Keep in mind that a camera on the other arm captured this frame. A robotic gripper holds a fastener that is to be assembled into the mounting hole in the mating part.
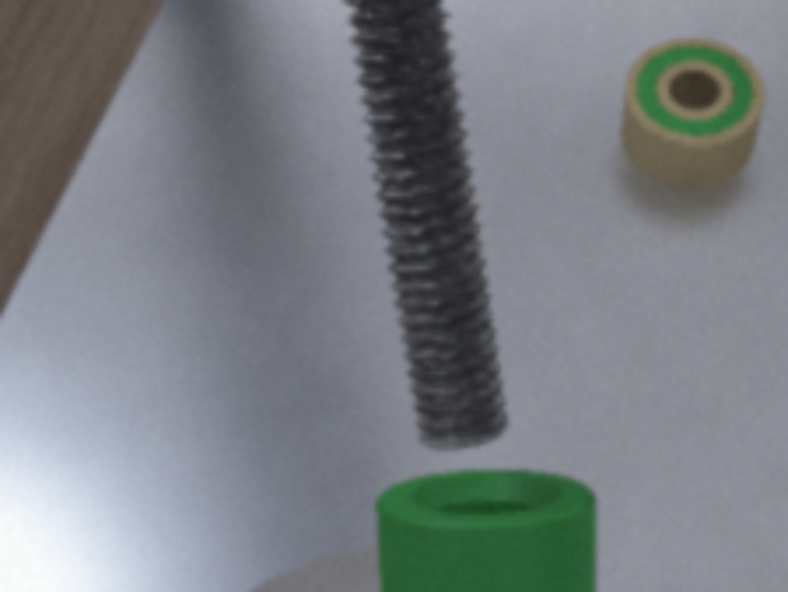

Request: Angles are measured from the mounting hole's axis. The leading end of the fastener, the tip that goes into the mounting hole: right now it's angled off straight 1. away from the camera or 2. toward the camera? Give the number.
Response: 1
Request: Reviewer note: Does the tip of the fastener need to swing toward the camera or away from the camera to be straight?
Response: The tip needs to swing 5° toward the camera.
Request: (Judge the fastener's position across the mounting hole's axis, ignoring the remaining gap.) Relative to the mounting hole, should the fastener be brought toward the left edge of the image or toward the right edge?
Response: It should be brought toward the right edge.
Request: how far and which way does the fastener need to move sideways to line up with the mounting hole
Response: 1.7 mm right
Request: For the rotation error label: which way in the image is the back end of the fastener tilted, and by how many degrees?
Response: Left, 7°
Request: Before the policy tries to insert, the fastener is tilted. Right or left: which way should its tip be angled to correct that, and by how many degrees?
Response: Left, 7 degrees
